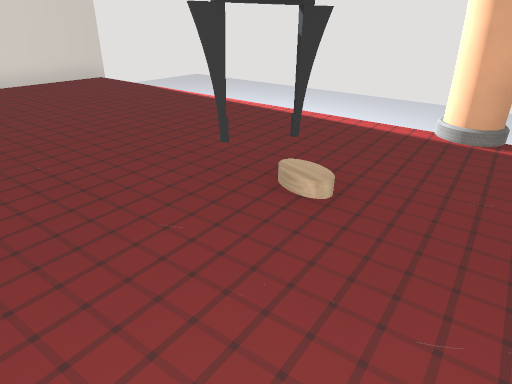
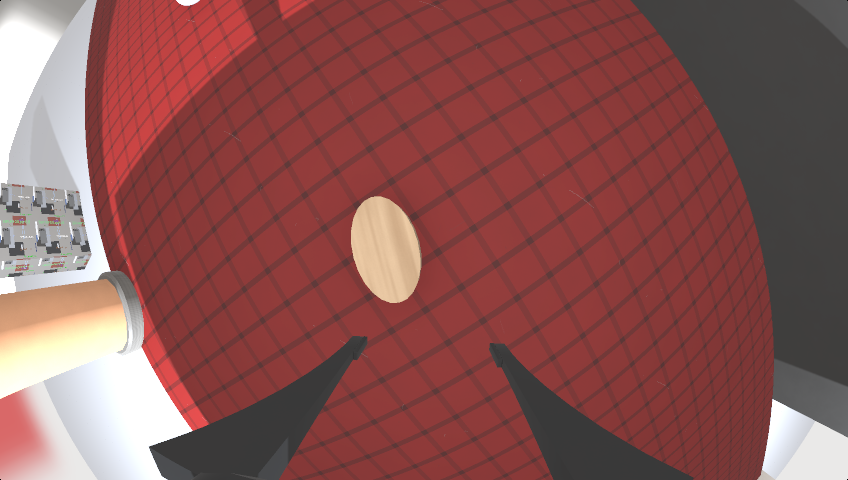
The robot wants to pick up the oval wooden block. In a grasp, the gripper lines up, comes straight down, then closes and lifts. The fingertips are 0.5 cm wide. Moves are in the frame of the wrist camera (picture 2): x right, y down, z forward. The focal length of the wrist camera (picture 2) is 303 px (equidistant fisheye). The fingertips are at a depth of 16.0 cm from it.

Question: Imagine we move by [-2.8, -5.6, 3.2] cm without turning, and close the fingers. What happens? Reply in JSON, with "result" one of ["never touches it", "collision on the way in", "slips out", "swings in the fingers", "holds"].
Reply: {"result": "holds"}

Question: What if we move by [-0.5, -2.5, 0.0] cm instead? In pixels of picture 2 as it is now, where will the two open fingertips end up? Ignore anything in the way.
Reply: [356, 297] and [481, 304]

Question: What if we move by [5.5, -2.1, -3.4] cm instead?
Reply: [477, 320] and [610, 318]
